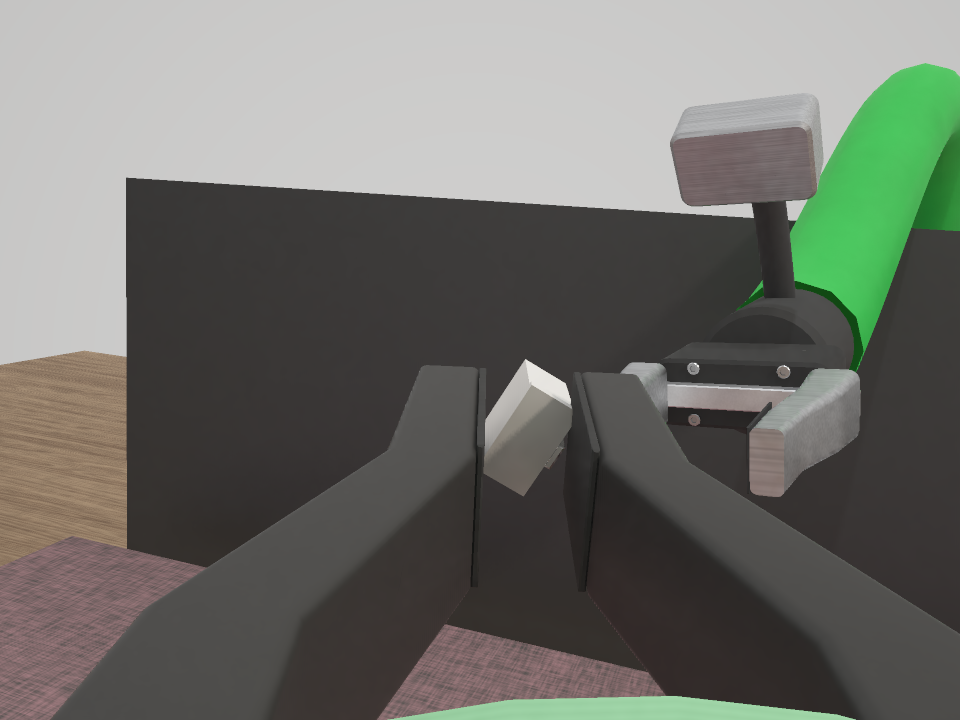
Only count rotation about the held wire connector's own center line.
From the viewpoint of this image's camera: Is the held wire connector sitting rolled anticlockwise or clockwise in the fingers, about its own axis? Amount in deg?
29° clockwise
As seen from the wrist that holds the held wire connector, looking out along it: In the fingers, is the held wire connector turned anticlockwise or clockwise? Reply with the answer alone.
clockwise
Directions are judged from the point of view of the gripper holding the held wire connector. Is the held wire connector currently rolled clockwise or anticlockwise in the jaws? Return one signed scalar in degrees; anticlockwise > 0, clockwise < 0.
-29
